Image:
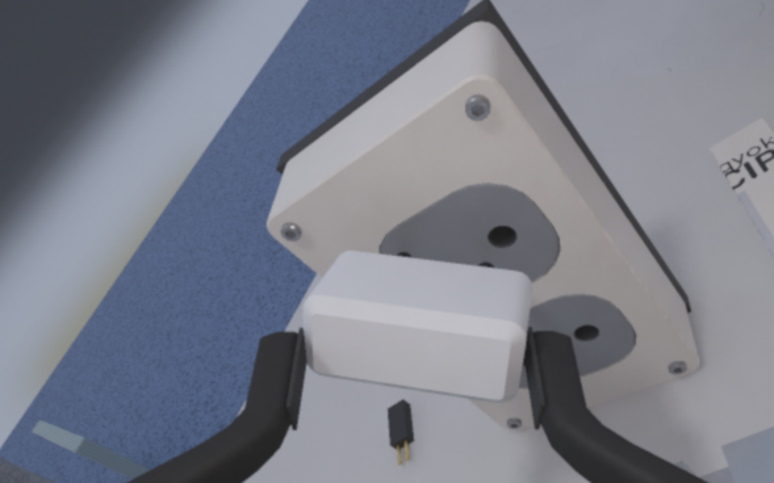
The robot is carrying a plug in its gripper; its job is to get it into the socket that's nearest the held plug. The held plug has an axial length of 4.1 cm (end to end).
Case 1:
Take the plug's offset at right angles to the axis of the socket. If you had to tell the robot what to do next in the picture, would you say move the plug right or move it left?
I'd say move it right.
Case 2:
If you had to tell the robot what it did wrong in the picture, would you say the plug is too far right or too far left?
I'd say it's too far left.
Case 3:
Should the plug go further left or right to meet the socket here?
right
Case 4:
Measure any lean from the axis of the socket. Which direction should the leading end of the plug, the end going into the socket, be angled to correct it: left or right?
left
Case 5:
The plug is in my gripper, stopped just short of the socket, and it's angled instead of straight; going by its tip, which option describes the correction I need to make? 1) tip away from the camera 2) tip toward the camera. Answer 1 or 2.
2
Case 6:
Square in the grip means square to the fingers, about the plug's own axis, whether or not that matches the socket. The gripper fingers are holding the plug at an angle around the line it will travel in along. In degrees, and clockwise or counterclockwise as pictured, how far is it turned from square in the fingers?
2.6 degrees, clockwise
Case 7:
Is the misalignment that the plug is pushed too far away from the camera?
Yes
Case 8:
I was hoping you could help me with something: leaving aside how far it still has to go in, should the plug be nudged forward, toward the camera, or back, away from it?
forward
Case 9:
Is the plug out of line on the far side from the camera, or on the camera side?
On the far side from the camera, 0.9 mm.
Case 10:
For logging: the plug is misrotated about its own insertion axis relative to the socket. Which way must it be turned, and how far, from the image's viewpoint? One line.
counterclockwise 38.8 degrees
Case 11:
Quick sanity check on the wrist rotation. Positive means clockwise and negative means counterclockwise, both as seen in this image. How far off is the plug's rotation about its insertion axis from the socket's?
38.8°
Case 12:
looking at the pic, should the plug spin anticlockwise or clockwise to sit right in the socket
anticlockwise
